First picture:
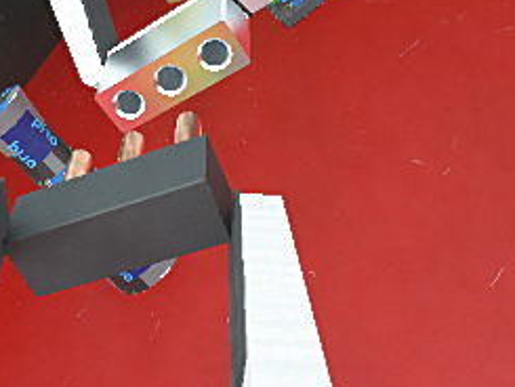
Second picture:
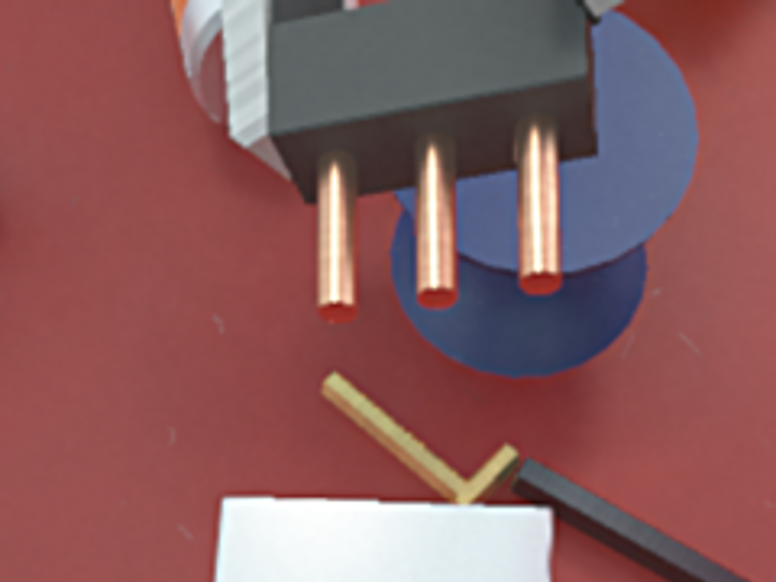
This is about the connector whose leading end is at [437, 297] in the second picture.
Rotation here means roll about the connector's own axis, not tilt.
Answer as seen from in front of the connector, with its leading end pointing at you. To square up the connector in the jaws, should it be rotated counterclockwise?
yes
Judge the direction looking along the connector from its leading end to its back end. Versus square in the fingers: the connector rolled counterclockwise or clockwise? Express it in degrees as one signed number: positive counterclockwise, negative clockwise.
-24
